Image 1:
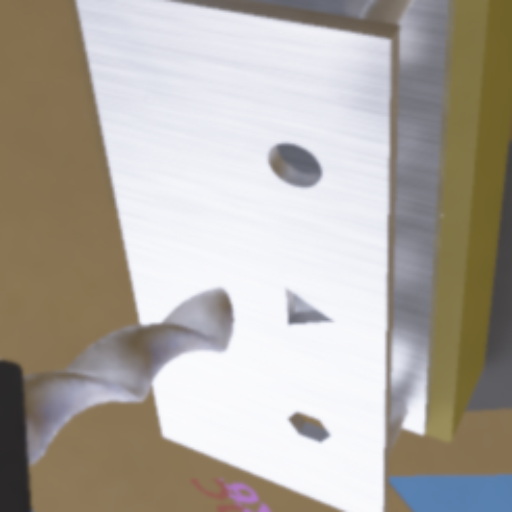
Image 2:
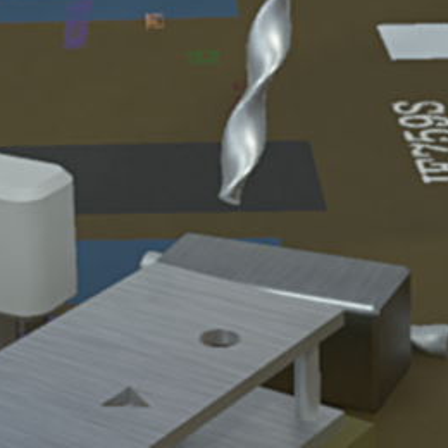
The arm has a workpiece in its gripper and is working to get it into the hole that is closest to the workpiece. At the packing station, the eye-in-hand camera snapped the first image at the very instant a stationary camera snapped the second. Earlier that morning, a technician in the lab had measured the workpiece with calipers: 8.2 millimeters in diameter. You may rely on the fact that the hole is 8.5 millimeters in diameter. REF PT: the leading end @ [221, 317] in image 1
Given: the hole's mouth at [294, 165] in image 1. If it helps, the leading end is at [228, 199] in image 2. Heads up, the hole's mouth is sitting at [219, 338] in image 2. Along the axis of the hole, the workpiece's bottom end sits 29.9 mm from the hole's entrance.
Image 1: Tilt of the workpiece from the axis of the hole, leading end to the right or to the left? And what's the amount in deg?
right, 15°
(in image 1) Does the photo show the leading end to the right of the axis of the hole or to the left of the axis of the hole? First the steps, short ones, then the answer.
Leading end at [221, 317], hole at [294, 165]
Gap along the axis ≈ 29.9 mm
Pushed straight in, it lands at [314, 171]
Its miss has a component of 19.8 px to the right
Scale that way ≈ 7.1 px/mm
Offset = 19.8 / 7.1 = 2.8 mm
Answer: right
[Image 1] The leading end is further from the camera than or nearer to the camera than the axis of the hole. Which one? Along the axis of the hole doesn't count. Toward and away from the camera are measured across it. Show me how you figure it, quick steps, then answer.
Image 1: leading end at [221, 317], hole at [294, 165]
Image 2: leading end at [228, 199], hole at [219, 338]
Let g be the gap along the axis, d the offset away from image 1's camera, and s the offset to the right in image 1
s ≈ 2.8 mm
In image 1 it looks 21.3 mm out along the axis: 0.74 g + 0.68 d - 0.01 s = 21.3
In image 2 it looks 26.3 mm out along the axis: 0.91 g - 0.22 d - 0.36 s = 26.3
Solving: g = 29.8 mm, d = -1.0 mm
Answer: nearer
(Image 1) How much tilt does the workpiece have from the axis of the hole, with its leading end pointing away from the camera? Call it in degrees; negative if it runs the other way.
29
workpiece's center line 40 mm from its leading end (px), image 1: [42, 410]
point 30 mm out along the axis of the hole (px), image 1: [200, 309]
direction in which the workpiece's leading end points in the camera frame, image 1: [0.59, -0.14, 0.79]
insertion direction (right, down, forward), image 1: [0.55, -0.63, 0.55]
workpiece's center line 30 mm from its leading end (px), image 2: [265, 53]
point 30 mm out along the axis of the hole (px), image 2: [216, 196]
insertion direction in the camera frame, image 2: [0.05, 0.97, 0.22]
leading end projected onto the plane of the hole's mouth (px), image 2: [232, 342]
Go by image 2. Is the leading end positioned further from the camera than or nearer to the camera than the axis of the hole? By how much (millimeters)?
nearer, 1.8 mm
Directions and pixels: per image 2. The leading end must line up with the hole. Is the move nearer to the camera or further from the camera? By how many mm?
further, 1.8 mm
